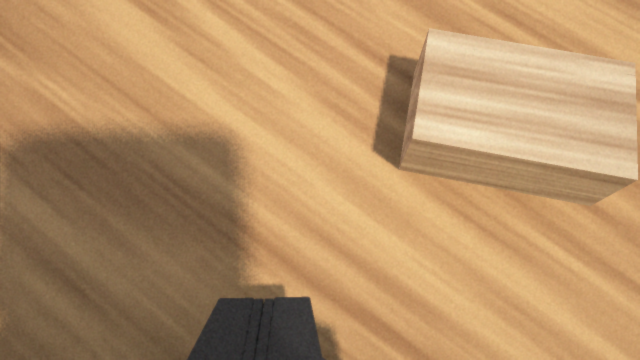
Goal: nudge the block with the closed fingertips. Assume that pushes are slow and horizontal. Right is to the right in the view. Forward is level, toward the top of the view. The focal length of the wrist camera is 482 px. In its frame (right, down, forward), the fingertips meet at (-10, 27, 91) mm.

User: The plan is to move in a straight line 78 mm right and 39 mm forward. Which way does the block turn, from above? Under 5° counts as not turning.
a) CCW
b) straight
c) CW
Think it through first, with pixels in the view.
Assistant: The push goes from (265, 323) to (634, 133).
In the view, it goes mostly right.
The center of mass is at (511, 118). Projected to the push's height, it's at (519, 109).
The push's line passes below the center of mass.
Pushing right, below the center of mass, turns it counterclockwise.
Answer: a
